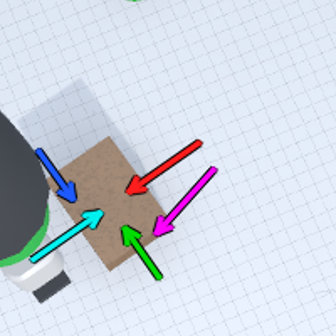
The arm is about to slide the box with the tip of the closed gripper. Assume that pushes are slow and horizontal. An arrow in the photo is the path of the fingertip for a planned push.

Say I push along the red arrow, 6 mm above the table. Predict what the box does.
It slides along with almost no turn.
